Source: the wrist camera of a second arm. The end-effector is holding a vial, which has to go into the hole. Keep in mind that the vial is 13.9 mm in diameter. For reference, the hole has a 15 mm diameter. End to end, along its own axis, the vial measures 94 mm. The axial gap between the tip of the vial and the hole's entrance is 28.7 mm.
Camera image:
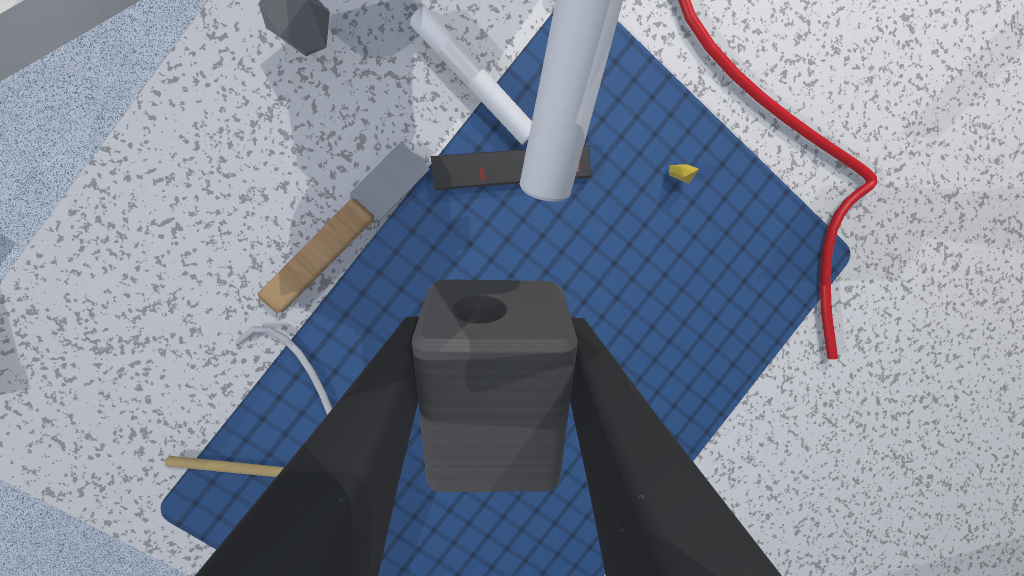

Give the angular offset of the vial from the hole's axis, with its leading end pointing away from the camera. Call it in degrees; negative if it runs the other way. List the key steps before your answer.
If it were straight, the vial would be seen about 75° from end-on
It's seen about 70° from end-on
Its tail end leans 75 - 70 = 5° closer to the camera, so its leading end points farther from the camera
Answer: 5
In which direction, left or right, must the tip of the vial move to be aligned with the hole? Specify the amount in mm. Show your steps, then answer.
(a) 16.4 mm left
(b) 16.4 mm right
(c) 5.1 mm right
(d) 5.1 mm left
Leading end at (544, 191), hole at (480, 308)
Gap along the axis ≈ 28.7 mm
Pushed straight in, it lands at (538, 285)
Its miss has a component of 57.1 px right
Scale that way ≈ 3.49 px/mm
Offset = 57.1 / 3.49 = 16.4 mm
Answer: a
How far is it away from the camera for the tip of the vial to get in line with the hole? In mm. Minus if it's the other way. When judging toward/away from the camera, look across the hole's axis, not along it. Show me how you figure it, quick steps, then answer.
Leading end at (544, 191), hole at (480, 308)
Gap along the axis ≈ 28.7 mm
Pushed straight in, it lands at (538, 285)
Its miss has a component of 24.4 px farther from the camera
Scale that way ≈ 1.75 px/mm
Offset = 24.4 / 1.75 = 13.9 mm
Answer: -13.9
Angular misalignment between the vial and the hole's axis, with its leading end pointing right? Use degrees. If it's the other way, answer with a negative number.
-9
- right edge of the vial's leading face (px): (566, 195)
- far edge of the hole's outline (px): (482, 294)
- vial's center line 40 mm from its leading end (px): (585, 17)
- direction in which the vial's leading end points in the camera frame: [-0.18, 0.82, 0.54]
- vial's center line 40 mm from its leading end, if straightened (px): (556, 15)
